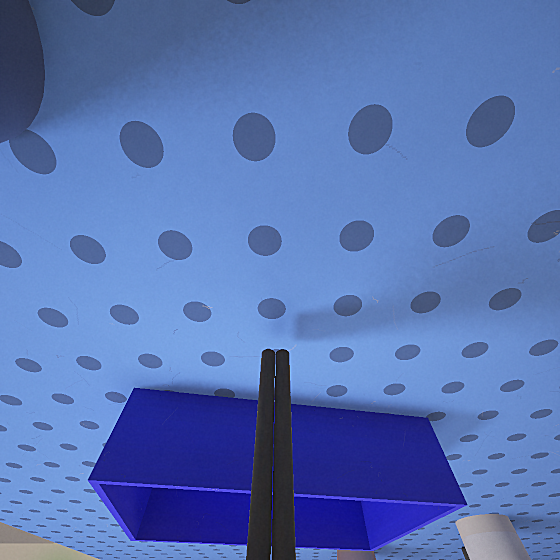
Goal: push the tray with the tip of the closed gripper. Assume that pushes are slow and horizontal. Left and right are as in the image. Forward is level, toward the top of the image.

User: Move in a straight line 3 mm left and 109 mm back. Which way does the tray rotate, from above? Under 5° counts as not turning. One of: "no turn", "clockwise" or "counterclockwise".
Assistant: no turn

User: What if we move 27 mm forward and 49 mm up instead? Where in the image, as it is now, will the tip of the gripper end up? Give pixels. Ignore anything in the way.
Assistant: [269, 469]

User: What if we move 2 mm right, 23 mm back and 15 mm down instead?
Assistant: [280, 363]

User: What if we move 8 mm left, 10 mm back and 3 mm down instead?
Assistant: [258, 368]

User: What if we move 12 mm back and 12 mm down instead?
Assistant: [276, 356]

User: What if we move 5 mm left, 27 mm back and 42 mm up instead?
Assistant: [260, 505]

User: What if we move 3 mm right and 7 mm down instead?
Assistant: [282, 347]
